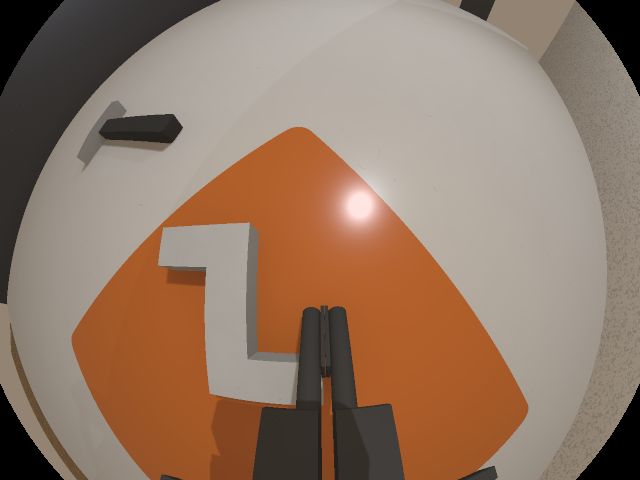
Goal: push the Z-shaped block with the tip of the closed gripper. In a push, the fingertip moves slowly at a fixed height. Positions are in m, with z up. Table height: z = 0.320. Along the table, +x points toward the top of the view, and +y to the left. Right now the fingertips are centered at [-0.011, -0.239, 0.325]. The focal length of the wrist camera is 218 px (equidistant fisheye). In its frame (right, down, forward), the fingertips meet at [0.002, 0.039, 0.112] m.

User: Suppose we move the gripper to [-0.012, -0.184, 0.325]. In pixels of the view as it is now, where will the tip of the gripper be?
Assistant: [228, 309]

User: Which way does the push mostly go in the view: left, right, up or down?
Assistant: left

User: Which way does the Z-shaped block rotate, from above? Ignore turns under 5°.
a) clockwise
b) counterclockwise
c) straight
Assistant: c

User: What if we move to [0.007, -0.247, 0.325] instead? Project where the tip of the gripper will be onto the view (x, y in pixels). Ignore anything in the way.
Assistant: [339, 278]

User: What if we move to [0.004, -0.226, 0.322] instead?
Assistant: [301, 285]
